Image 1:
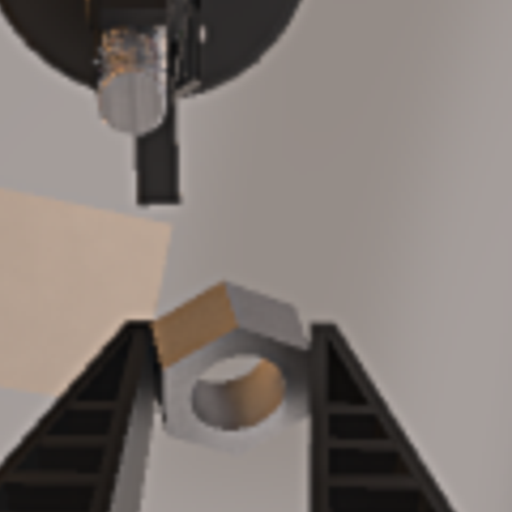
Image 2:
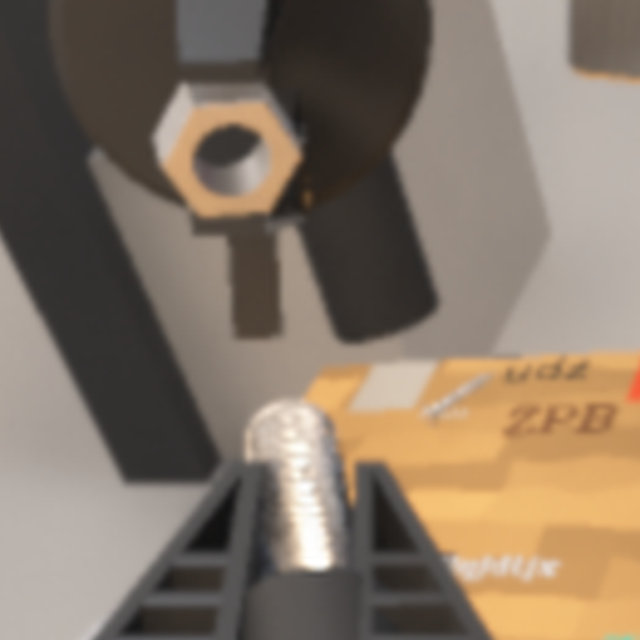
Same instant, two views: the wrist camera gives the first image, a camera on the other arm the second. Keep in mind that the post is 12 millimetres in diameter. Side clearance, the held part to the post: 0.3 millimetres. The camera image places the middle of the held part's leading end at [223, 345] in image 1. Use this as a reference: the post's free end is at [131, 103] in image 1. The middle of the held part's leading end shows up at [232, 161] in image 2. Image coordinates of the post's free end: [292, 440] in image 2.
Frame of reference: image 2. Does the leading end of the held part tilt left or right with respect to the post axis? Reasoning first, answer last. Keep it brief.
Leading end at [232, 161]
10 mm back along its center line: [223, 131]
If it were straight, that would be at [230, 140]
The difference has a component of 5.7 px left
At about 6.21 px/mm, that's 5.7 / 6.21 = 0.9 mm
Its rear end leans asin(0.9 / 10) = 5° that way, so its leading end points right
So: Right
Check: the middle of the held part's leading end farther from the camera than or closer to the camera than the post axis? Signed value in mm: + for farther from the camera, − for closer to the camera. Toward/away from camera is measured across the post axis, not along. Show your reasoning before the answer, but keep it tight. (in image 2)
Image 2: leading end at [232, 161], post at [292, 440]
Image 1: leading end at [223, 345], post at [131, 103]
Let g be the gap along the axis, d the offset away from image 2's camera, and s the offset to the right in image 2
s ≈ -4.5 mm
In image 2 it looks 44.3 mm out along the axis: 0.48 g - 0.88 d - 0.02 s = 44.3
In image 1 it looks 13.7 mm across the axis (right is positive): -1.0 d - 0.06 s = 13.7
Solving: g = 67.5 mm, d = -13.4 mm
So: -13.4
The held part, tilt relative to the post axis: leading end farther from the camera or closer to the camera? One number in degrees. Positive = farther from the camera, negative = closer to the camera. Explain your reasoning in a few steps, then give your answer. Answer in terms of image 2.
Leading end at [232, 161]
10 mm back along its center line: [223, 131]
If it were straight, that would be at [230, 140]
The difference has a component of 9.8 px closer to the camera
At about 6.11 px/mm, that's 9.8 / 6.11 = 1.6 mm
Its rear end leans asin(1.6 / 10) = 9° that way, so its leading end points farther from the camera
So: 9
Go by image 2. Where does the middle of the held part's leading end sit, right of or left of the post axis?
Left
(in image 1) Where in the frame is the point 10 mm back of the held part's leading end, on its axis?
[238, 393]
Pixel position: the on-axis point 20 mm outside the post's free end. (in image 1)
[129, 155]
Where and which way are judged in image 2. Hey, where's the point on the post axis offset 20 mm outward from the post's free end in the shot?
[284, 370]
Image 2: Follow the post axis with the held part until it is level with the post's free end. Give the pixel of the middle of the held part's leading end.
[245, 345]
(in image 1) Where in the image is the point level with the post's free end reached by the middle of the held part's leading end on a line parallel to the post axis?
[210, 130]
